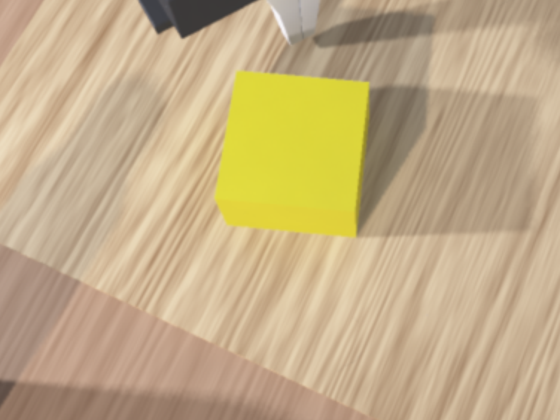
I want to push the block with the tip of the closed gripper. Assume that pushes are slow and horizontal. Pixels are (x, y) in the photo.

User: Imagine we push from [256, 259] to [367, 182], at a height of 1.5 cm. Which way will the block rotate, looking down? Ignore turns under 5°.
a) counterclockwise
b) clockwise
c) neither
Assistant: a
